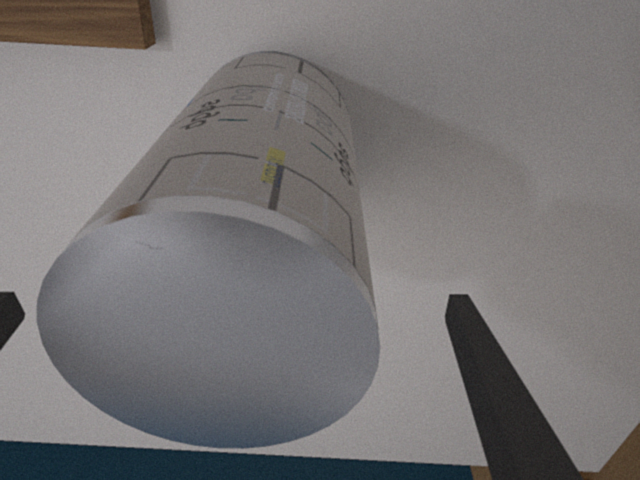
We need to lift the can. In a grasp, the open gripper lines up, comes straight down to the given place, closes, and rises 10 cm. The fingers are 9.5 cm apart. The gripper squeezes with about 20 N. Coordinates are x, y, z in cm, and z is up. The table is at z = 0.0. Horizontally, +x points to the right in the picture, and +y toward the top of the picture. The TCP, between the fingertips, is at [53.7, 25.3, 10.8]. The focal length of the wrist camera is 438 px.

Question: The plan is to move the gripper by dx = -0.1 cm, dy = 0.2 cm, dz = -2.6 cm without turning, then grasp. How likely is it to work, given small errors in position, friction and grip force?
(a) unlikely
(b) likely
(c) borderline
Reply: b

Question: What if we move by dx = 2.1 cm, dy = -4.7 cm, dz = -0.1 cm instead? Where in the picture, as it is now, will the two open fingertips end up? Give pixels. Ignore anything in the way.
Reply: [158, 424] and [492, 427]

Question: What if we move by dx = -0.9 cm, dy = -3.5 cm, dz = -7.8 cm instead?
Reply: [138, 237] and [368, 238]

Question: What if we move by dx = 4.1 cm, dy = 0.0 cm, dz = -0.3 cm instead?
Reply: [208, 294] and [627, 297]

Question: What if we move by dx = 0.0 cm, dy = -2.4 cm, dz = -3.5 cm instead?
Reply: [112, 284] and [409, 286]

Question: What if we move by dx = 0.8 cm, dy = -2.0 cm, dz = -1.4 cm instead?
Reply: [107, 321] and [454, 323]

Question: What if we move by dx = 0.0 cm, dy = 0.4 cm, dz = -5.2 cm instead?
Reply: [109, 181] and [411, 181]
